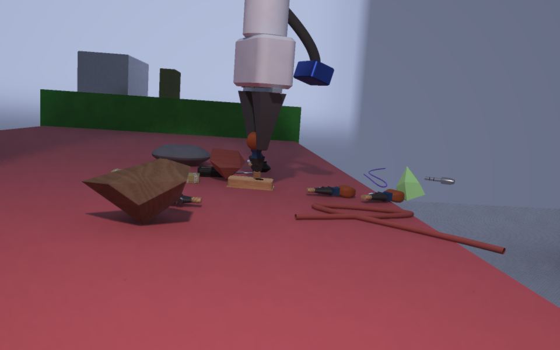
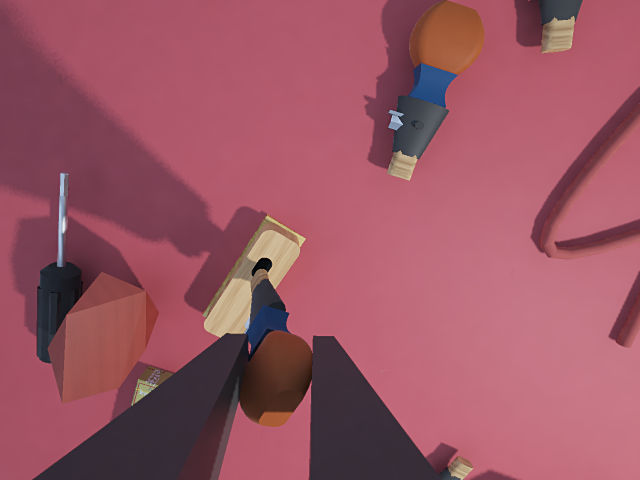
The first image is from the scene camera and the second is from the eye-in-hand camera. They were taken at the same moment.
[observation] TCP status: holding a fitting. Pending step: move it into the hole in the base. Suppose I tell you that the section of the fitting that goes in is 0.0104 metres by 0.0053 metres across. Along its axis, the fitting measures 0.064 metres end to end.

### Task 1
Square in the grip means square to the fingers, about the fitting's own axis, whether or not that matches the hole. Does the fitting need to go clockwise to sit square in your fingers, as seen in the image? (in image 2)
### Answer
No
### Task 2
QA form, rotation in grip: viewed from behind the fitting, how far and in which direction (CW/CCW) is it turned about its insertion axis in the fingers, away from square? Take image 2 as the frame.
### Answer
30° CW
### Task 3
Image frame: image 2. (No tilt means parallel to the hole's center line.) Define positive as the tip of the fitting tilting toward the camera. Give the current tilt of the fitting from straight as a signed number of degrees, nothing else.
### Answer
5
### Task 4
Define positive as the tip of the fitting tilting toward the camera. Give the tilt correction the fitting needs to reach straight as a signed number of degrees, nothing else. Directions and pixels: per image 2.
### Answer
-5
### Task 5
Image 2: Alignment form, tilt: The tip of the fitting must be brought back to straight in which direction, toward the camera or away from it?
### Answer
The tip must be brought back 5° away from the camera.
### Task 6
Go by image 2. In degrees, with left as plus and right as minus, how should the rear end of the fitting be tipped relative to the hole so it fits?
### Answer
+10°
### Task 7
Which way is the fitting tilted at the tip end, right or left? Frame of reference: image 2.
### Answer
Left
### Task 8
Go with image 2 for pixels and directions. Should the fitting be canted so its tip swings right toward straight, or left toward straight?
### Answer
Right
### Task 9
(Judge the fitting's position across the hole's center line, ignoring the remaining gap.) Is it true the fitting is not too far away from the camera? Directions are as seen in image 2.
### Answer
No
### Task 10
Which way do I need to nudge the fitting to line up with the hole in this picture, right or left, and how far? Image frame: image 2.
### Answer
Right, 0.7 mm
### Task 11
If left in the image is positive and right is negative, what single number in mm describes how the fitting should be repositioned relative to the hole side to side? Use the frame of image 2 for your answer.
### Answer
-0.7 mm
